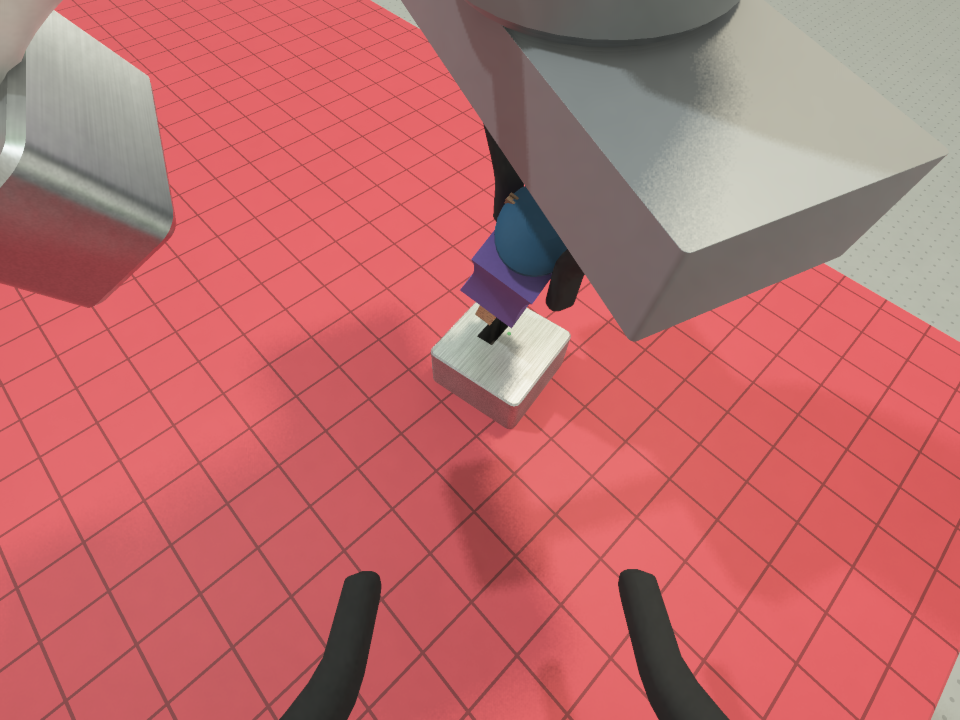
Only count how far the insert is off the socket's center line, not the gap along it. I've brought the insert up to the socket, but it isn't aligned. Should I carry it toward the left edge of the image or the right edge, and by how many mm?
The right edge, 2.1 mm

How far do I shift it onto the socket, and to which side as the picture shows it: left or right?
2.1 mm to the right

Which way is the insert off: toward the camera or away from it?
Away from the camera, 1.2 mm.

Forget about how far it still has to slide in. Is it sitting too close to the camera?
No

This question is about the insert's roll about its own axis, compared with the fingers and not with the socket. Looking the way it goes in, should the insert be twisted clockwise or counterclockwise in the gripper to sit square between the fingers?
It should be twisted clockwise in the gripper.

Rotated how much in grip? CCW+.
+32.0°

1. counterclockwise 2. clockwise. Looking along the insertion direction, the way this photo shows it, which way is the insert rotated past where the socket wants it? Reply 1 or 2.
1

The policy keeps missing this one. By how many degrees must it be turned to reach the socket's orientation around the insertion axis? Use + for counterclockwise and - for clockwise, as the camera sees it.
-2.6°

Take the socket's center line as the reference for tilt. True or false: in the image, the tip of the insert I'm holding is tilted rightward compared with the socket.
False

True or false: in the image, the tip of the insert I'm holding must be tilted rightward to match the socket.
True

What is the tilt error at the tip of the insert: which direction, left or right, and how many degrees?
Left, 9.8°

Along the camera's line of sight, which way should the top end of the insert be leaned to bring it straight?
Away from the camera

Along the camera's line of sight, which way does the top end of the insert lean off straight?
Toward the camera
